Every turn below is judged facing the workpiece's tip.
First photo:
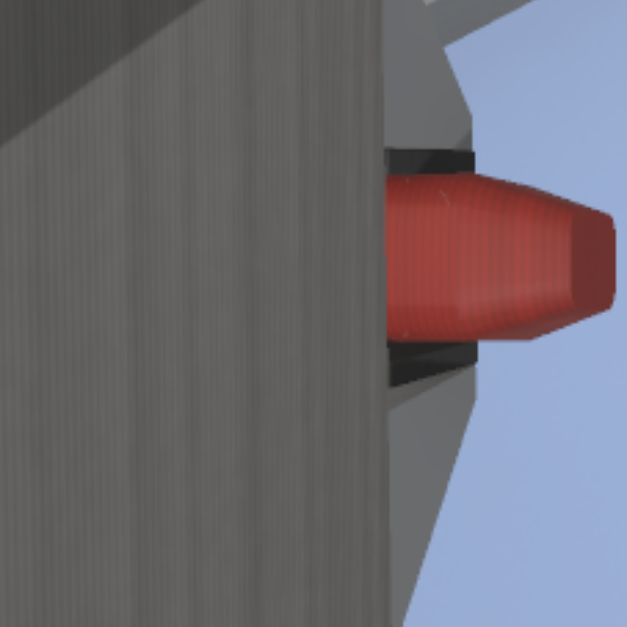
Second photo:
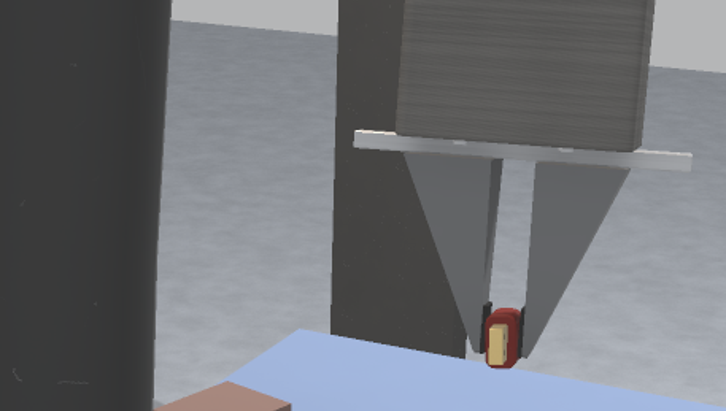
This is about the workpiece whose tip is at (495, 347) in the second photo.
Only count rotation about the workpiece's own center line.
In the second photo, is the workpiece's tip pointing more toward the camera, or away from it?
Toward

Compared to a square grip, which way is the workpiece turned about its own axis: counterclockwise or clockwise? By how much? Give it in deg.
Counterclockwise, 4°
